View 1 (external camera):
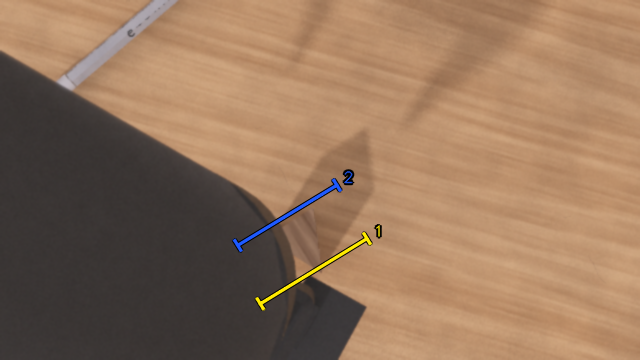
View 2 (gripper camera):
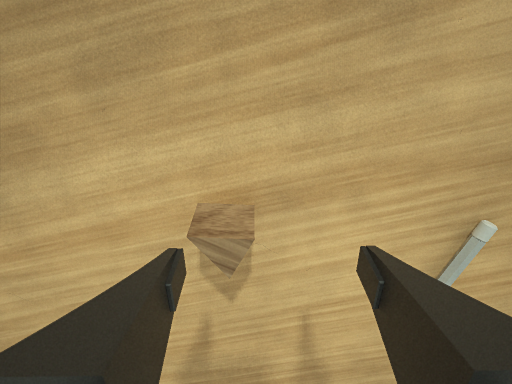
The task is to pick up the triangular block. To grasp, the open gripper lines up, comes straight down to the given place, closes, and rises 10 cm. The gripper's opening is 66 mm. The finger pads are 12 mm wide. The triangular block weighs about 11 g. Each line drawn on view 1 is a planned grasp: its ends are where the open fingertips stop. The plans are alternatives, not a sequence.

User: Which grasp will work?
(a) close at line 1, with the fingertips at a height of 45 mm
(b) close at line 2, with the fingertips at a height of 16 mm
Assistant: (b)
